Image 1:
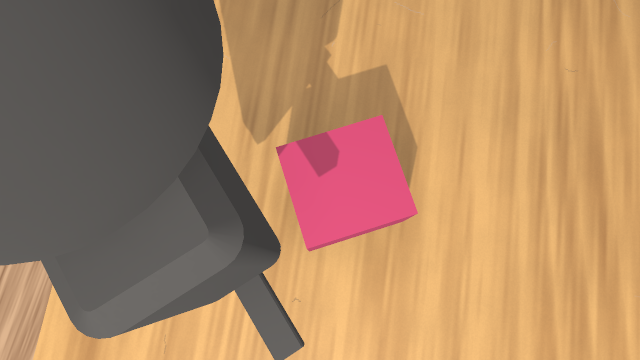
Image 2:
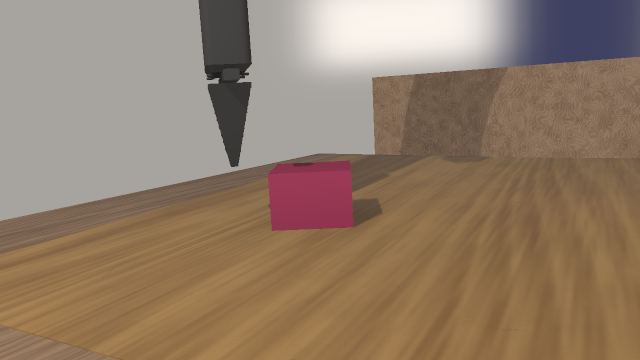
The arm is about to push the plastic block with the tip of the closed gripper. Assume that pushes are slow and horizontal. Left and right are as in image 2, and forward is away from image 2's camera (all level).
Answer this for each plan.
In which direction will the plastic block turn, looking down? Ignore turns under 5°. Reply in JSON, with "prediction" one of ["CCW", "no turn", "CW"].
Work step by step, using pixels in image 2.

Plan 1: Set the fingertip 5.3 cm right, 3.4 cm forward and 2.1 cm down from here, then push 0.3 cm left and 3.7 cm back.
Center of mass: [313, 193]
Path: [319, 184] to [314, 194]
The line of the push goes through the center of mass.
That leaves almost no lever to turn it.
Answer: {"prediction": "no turn"}
